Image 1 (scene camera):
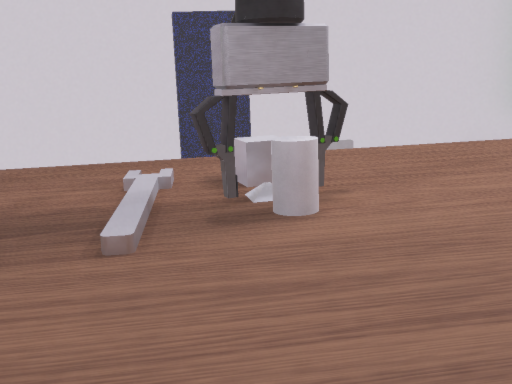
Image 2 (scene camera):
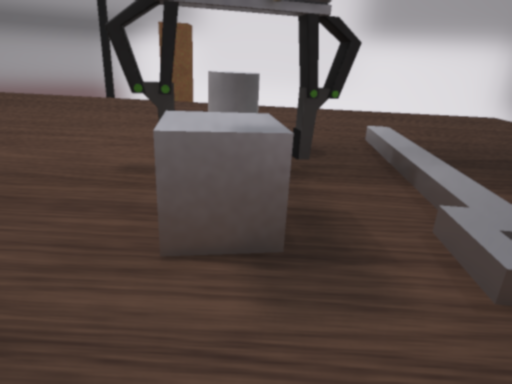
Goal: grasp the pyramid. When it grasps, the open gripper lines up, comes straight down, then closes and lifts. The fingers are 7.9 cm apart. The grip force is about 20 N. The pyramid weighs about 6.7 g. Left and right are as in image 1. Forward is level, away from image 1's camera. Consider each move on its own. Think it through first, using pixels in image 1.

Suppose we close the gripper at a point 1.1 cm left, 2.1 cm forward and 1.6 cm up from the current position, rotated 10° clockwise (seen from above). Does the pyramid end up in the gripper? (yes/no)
Open fingertips: (222, 173) and (301, 167)
Their height above the table: 2.4 cm
Way in: clear.
Between the pads: nothing. They close 1.2 cm short of it.
Answer: no

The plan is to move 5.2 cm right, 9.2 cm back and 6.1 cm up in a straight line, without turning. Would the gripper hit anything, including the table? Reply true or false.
Path of the gripper's tip: (275, 190) to (346, 134)
Height above the table: 0.8 cm to 6.9 cm
Nothing is in the way.
Answer: false
